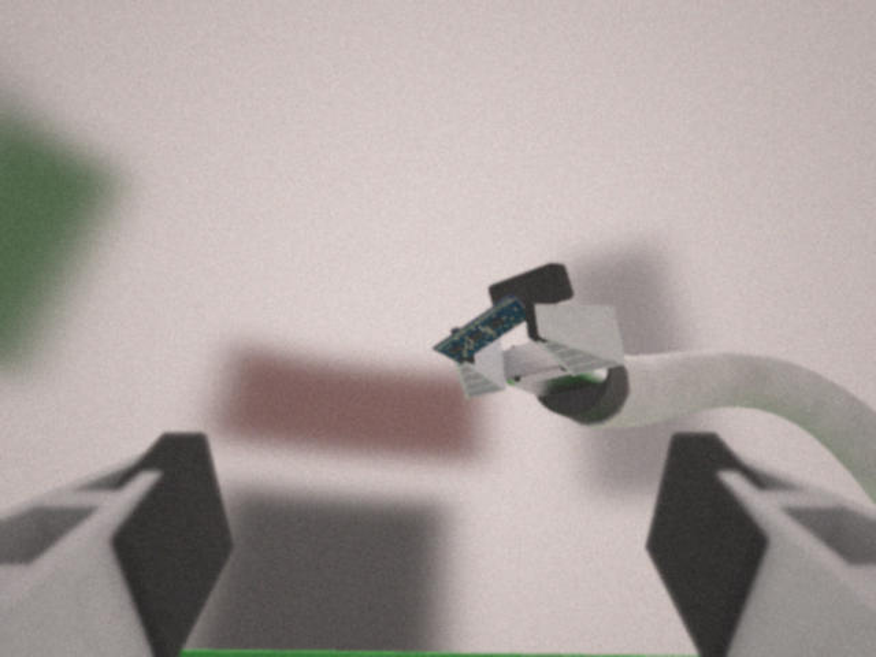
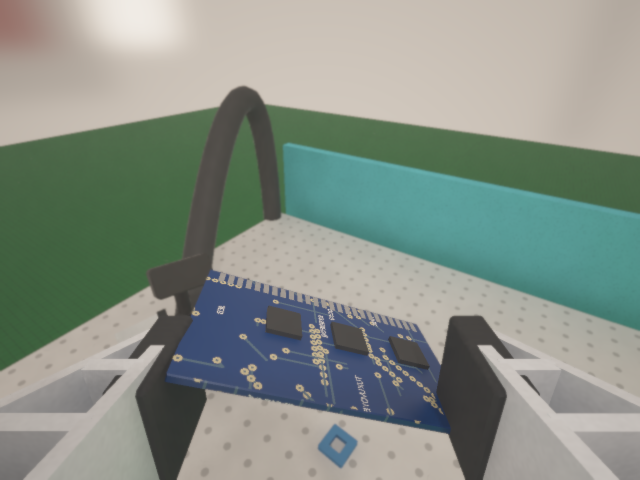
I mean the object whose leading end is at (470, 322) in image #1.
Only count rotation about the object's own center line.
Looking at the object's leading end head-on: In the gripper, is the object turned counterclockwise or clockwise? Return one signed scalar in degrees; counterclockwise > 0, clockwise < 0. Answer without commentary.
21
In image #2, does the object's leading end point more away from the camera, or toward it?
Away
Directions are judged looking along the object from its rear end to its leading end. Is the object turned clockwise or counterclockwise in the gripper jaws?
Clockwise
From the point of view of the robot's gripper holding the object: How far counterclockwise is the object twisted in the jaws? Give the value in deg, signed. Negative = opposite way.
-21
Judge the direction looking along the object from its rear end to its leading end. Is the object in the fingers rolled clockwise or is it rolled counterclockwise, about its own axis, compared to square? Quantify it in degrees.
21° clockwise
